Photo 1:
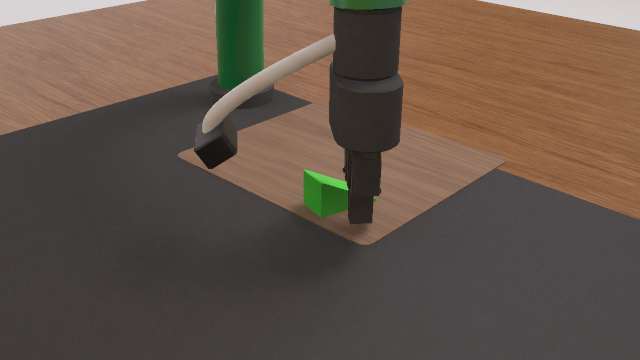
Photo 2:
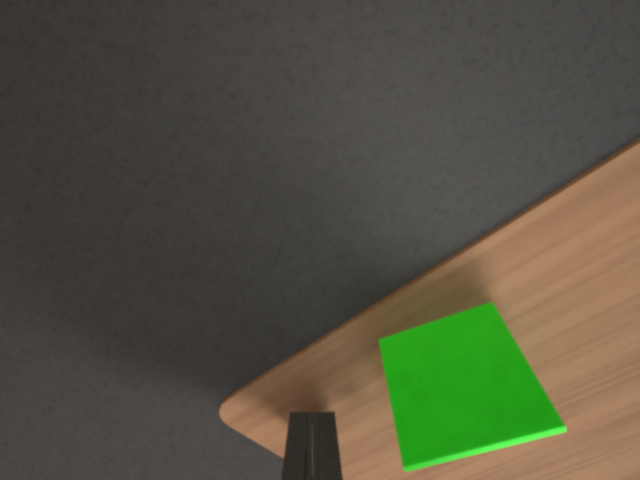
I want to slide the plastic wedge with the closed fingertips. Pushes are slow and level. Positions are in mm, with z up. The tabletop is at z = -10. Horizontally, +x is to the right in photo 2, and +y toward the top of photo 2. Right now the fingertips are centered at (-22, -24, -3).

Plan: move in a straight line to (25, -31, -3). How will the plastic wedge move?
It slides, and turns counterclockwise by about 30° (seen from above).

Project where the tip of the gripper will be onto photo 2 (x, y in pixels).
(453, 442)

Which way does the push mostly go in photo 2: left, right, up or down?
right
